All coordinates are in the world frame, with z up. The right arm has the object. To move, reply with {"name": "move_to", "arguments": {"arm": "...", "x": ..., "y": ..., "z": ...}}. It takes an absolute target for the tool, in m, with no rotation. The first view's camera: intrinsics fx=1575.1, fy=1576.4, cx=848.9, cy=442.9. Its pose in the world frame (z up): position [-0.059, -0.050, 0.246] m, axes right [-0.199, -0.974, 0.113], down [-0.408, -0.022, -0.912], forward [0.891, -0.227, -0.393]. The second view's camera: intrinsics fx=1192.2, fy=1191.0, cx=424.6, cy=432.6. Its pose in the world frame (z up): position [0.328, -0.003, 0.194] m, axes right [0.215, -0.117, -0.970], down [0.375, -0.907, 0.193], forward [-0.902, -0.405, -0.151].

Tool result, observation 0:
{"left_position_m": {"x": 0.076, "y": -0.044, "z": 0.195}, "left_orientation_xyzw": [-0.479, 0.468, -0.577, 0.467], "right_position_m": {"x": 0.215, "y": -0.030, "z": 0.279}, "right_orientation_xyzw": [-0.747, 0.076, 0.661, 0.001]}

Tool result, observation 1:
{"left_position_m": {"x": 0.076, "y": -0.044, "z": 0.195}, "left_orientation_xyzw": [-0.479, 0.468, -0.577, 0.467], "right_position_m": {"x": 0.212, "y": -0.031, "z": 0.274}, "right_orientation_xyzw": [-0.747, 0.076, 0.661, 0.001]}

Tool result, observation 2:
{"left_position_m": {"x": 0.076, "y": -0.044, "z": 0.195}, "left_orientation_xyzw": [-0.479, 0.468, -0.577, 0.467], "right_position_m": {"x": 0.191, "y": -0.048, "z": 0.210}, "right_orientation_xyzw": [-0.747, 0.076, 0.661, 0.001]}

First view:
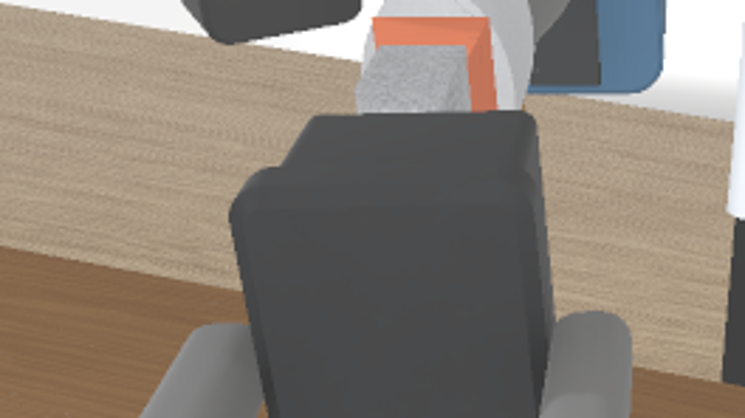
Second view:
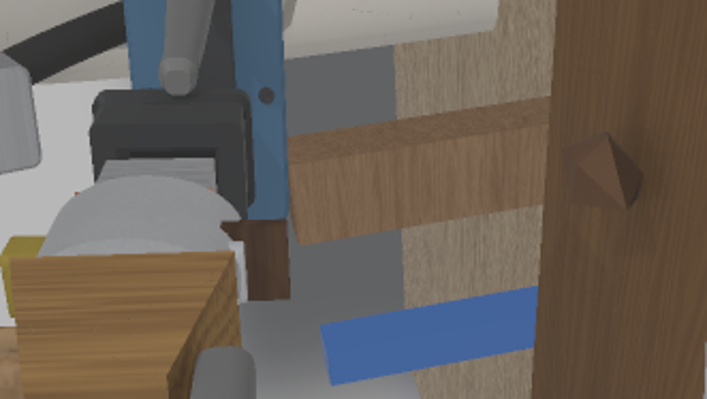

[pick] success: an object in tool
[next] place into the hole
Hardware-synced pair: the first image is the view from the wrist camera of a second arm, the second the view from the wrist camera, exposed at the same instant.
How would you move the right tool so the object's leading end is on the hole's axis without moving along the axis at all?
{"name": "move_to", "arguments": {"arm": "right", "x": 0.190, "y": -0.055, "z": 0.212}}
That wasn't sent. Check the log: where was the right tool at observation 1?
{"x": 0.212, "y": -0.031, "z": 0.274}
